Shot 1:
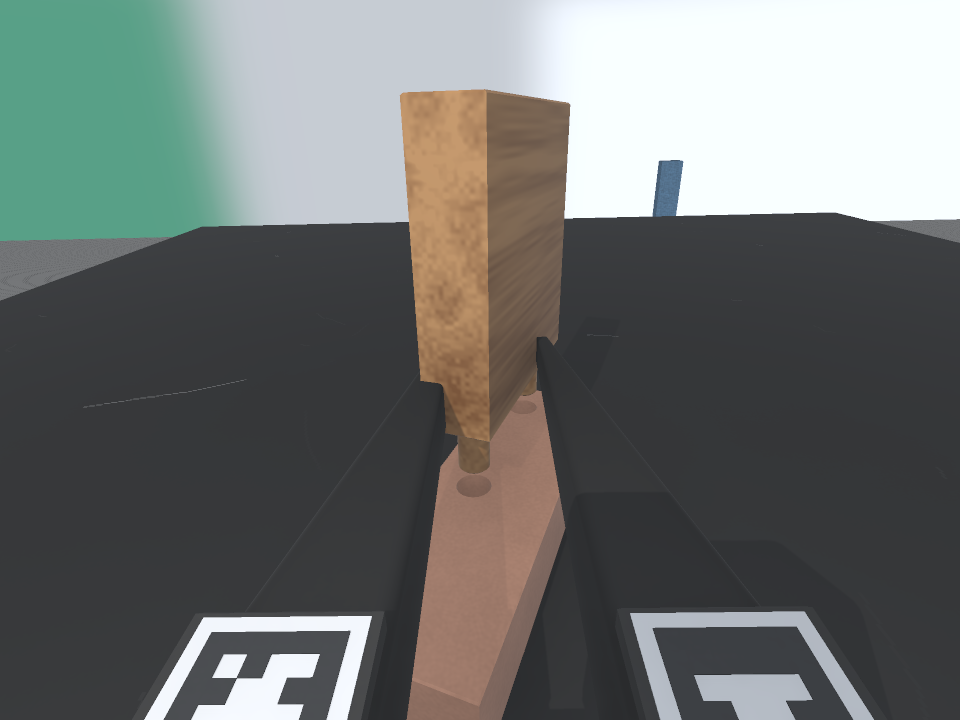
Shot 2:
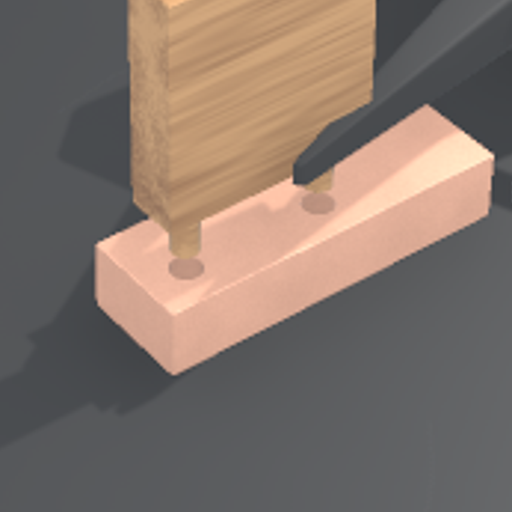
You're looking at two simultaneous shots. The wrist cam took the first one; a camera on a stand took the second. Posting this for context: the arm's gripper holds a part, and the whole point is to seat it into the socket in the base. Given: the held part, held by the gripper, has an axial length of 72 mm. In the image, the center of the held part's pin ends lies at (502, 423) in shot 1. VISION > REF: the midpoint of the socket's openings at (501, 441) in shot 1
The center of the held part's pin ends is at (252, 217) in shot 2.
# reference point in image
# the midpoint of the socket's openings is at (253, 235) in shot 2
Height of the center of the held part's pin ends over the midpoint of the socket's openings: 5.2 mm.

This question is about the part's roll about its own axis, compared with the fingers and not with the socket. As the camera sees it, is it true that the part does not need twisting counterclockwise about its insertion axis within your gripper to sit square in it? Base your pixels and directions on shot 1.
No
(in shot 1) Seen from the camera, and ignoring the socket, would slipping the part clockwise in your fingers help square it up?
No
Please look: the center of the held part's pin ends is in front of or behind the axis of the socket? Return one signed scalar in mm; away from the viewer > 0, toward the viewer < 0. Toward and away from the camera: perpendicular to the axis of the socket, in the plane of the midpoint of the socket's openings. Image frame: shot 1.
0.2
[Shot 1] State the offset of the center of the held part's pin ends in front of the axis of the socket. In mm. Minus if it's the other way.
-0.2
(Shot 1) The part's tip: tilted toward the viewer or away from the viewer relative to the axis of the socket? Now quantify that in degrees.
0°
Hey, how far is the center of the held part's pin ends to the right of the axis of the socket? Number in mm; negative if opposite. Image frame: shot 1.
0.3
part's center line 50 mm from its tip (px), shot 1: (502, 219)
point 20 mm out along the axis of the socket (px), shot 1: (500, 371)
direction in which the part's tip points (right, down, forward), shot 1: [0.01, 0.91, 0.42]
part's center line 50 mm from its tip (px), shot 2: (254, 33)
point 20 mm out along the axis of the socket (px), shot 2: (255, 165)
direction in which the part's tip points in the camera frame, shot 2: [0.00, 0.77, 0.64]
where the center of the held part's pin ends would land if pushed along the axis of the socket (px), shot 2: (251, 235)
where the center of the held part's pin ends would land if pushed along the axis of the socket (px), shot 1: (502, 441)
